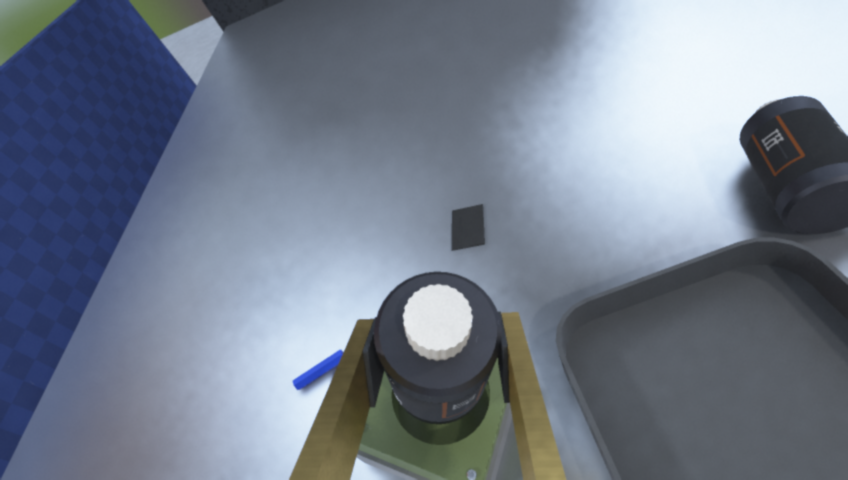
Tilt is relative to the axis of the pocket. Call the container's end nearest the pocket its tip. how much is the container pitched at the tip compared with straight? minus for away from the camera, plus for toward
-8°
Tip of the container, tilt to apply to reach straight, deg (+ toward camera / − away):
8°
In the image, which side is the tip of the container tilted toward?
Left
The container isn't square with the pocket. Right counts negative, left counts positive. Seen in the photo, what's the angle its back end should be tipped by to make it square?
3°
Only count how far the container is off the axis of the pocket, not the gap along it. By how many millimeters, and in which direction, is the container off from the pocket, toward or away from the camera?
3.6 mm away from the camera
